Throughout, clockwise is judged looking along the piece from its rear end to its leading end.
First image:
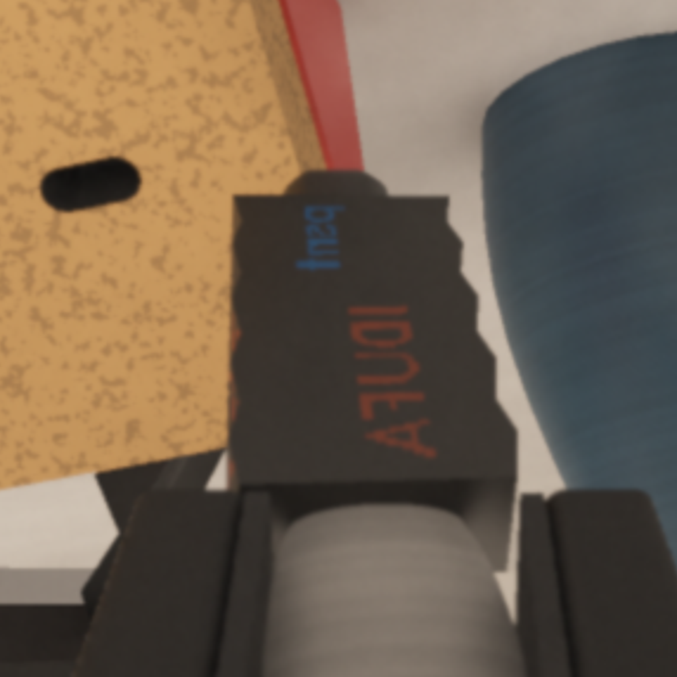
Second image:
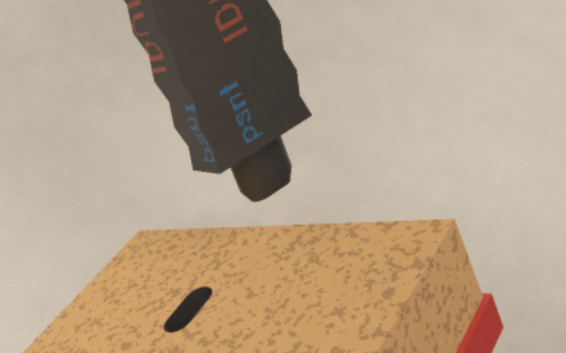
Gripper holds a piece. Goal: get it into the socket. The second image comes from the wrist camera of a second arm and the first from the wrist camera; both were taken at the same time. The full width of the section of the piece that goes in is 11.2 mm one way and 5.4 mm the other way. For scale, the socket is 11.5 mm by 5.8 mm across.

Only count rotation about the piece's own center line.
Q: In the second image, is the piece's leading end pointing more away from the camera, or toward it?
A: Away
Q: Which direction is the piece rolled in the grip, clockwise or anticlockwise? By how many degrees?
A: Clockwise, 4°
